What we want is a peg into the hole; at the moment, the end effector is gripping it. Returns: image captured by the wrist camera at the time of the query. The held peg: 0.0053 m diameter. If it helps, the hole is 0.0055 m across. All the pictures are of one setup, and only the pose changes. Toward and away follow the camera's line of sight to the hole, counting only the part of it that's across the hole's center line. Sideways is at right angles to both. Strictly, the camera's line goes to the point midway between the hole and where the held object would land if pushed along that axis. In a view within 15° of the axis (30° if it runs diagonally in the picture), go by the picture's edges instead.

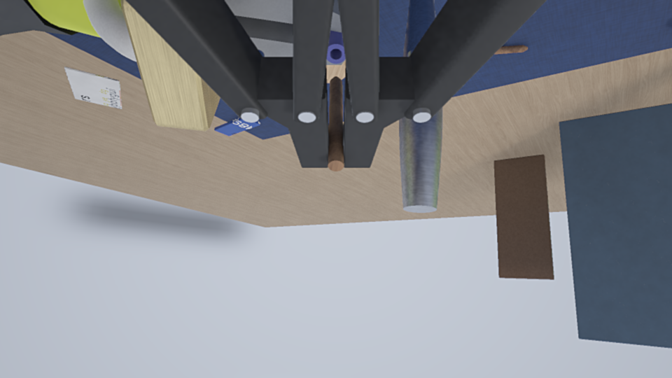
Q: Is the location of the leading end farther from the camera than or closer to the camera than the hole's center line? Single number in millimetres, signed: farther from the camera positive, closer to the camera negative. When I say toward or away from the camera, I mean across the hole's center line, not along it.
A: 0.0
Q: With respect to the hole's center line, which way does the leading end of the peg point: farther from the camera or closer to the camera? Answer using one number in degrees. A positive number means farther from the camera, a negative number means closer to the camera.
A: 0
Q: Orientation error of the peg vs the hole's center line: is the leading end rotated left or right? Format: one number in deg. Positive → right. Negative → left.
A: 0
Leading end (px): (336, 78)
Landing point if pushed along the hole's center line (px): (336, 54)

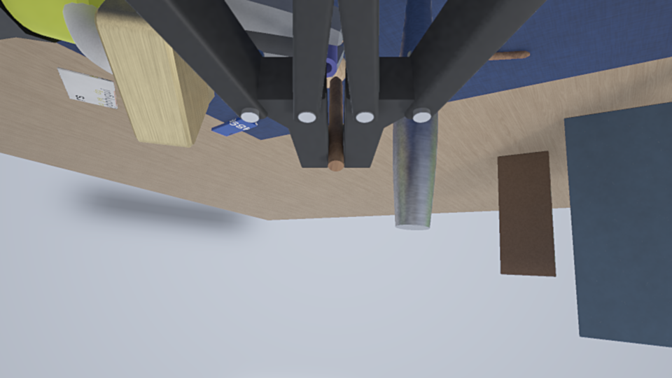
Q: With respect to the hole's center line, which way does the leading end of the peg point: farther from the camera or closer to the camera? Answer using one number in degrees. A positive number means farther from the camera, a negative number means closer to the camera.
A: 1
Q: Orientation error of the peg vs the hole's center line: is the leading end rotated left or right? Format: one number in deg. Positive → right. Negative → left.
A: -1
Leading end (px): (336, 78)
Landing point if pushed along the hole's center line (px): (336, 68)

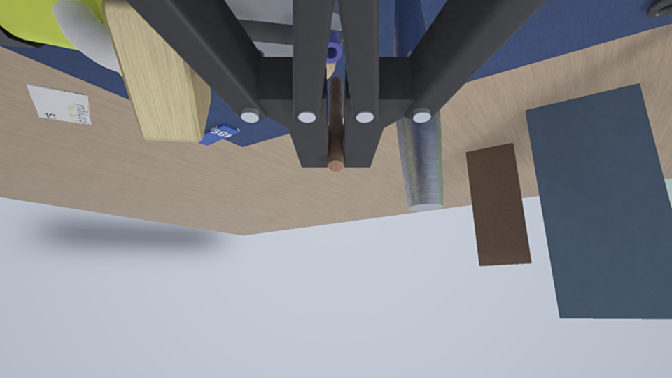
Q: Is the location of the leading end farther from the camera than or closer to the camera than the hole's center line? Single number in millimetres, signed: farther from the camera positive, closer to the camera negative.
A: 4.6
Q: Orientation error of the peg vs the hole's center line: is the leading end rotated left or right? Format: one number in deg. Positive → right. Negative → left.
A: 6
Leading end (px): (336, 78)
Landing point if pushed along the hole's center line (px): (333, 62)

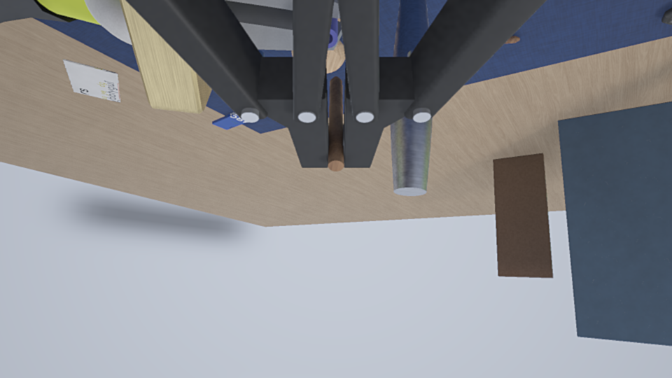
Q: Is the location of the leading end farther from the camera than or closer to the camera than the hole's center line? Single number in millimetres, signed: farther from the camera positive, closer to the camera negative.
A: 2.3
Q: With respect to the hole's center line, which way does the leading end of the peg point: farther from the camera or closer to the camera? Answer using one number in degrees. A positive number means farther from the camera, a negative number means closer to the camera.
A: 0
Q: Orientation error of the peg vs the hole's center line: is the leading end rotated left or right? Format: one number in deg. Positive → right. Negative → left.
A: 0
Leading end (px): (336, 78)
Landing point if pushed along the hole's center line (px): (336, 43)

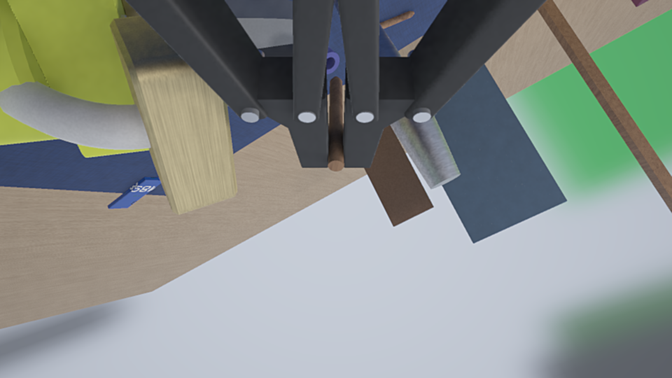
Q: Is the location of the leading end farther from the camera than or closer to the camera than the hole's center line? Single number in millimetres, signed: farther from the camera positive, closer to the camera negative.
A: 3.4
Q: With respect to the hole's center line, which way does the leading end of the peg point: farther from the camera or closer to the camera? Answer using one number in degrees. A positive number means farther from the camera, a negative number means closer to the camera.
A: 20
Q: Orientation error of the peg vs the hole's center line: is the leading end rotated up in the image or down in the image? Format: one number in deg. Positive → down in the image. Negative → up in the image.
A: -24
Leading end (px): (336, 78)
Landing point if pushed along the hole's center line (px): (329, 72)
